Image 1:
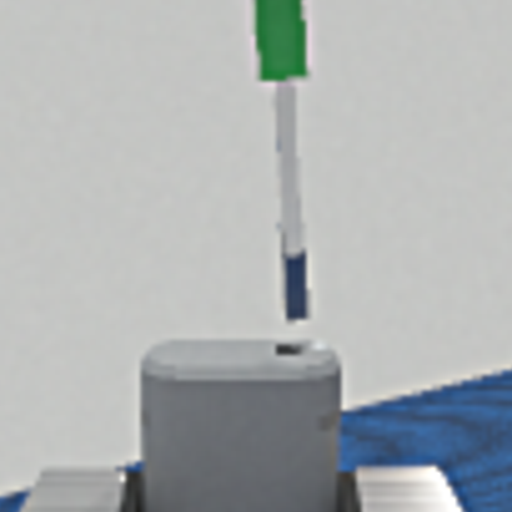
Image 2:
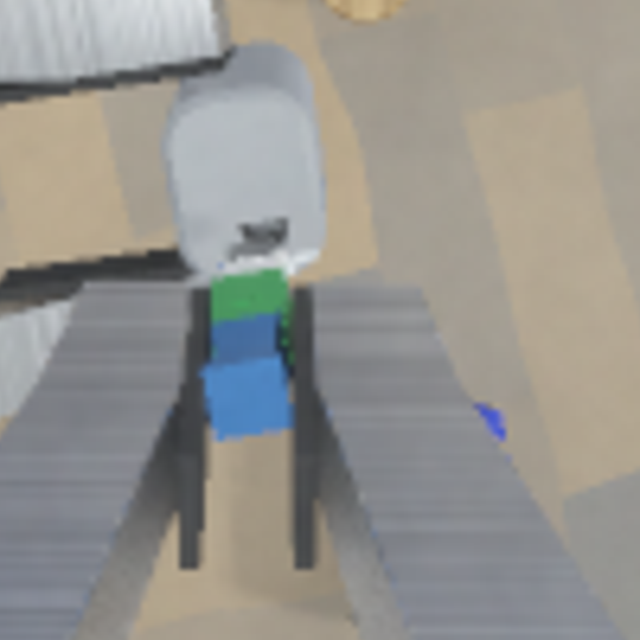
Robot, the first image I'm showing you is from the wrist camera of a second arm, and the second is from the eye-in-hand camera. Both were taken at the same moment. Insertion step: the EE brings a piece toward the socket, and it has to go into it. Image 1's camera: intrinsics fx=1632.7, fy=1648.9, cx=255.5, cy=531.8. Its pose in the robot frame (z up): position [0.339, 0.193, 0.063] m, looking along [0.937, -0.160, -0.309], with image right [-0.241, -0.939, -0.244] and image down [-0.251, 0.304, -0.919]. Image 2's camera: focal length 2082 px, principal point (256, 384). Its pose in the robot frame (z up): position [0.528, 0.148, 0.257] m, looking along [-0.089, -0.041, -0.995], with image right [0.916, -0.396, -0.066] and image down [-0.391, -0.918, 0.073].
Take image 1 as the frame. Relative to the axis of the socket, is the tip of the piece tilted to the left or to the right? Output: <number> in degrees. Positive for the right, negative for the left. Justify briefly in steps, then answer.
Tip at (297, 317)
30 mm back along its center line: (279, 31)
If it were straight, that would be at (299, 31)
The difference has a component of 19.7 px to the left
At about 9.53 px/mm, that's 19.7 / 9.53 = 2.1 mm
Its back end leans asin(2.1 / 30) = 4° that way, so its tip points to the right
Answer: 4

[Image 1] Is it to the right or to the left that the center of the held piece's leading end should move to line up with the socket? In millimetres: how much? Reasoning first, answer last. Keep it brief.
Tip at (297, 317), socket at (289, 349)
Gap along the axis ≈ 3.9 mm
Pushed straight in, it lands at (296, 351)
Its miss has a component of 7.2 px to the right
Scale that way ≈ 8.95 px/mm
Offset = 7.2 / 8.95 = 0.8 mm
Answer: 0.8 mm left

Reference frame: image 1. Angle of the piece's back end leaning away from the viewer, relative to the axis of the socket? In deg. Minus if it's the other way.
2

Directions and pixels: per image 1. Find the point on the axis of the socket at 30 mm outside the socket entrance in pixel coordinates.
(291, 68)

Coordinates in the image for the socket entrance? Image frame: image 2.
(265, 234)

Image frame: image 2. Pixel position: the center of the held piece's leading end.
(254, 252)

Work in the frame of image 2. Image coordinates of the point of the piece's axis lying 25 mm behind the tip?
(252, 297)

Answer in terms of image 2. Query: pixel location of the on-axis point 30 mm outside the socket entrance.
(259, 309)

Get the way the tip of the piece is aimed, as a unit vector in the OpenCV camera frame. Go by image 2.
[0.01, -0.24, 0.97]

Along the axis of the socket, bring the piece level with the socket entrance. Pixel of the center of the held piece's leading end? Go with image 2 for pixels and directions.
(255, 243)

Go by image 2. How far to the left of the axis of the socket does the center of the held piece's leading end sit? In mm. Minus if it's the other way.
1.2
